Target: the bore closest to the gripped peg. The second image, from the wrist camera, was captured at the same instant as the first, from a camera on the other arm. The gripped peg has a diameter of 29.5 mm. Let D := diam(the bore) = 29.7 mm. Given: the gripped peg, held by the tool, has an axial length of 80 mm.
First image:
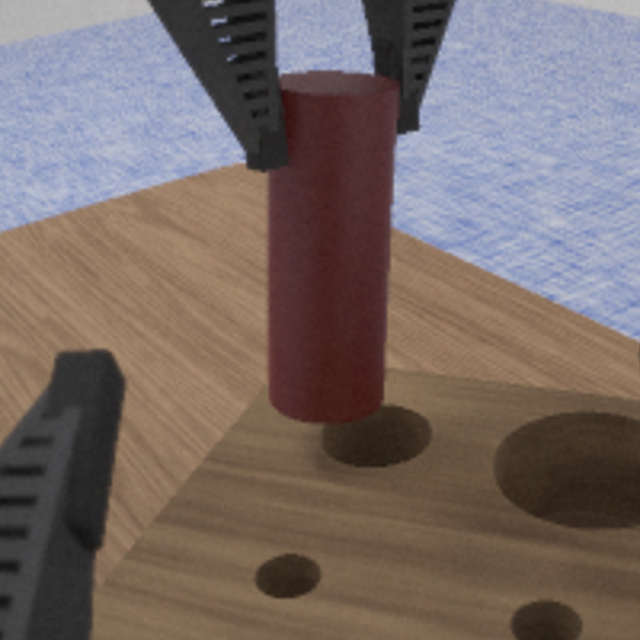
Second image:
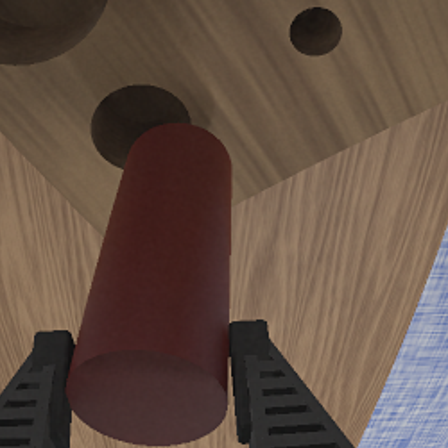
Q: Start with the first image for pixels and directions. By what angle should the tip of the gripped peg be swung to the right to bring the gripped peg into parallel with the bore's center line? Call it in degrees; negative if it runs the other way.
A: 5
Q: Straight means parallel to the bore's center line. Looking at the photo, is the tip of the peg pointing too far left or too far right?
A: It's pointing too far left.
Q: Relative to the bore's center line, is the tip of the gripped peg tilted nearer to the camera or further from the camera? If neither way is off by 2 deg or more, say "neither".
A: nearer
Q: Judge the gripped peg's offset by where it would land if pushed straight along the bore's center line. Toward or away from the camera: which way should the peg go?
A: Away from the camera
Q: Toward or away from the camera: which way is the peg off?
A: Toward the camera
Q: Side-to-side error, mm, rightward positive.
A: -12.0 mm
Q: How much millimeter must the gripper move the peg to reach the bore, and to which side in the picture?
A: 12.0 mm to the right
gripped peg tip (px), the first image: x=326, y=395
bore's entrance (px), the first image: x=376, y=434
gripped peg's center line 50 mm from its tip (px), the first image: x=329, y=206
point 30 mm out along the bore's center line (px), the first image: x=368, y=334
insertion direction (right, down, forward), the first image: [0.00, 0.88, 0.48]
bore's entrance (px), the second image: x=141, y=130
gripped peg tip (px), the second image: x=178, y=169
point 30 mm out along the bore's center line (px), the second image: x=137, y=185
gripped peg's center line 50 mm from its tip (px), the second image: x=160, y=290
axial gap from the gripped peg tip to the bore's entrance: 14.1 mm
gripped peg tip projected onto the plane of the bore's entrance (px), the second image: x=177, y=144
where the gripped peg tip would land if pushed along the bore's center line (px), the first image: x=330, y=441
